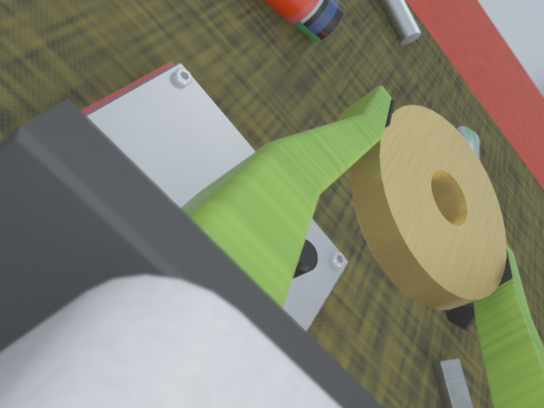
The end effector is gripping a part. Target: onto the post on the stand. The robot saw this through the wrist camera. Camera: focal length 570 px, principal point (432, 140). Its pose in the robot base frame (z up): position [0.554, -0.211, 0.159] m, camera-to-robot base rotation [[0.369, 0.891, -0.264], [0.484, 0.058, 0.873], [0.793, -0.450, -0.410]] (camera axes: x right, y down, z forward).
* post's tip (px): (307, 253)
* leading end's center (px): (420, 210)
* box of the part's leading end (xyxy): [349, 121, 478, 309]
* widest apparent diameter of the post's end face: 27 px
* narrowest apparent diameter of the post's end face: 19 px
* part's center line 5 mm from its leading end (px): (437, 202)
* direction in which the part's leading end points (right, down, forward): [-0.78, 0.40, 0.48]
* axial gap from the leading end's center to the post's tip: 35.8 mm
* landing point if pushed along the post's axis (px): (317, 258)
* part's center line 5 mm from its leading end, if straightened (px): (437, 202)
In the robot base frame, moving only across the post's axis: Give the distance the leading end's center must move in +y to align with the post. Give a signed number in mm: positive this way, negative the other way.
-3.0
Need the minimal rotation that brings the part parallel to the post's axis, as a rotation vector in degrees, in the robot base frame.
[0, -1, 0]
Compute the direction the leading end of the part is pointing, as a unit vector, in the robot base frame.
[-0.06, 0.06, -1.00]
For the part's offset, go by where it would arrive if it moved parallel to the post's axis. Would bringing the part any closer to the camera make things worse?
No
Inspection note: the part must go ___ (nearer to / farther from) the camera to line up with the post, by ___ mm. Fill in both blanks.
Nearer to, 2.7 mm
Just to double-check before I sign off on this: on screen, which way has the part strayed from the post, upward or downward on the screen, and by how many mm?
Downward, 2.2 mm
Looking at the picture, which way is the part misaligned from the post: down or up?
Down
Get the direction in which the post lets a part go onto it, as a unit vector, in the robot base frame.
[-0.04, 0.07, -1.00]
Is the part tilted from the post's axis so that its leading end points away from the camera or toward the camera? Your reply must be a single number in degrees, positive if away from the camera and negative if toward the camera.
0.0
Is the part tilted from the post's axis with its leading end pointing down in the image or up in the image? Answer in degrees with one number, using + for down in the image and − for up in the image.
-0.7
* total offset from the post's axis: 3.5 mm
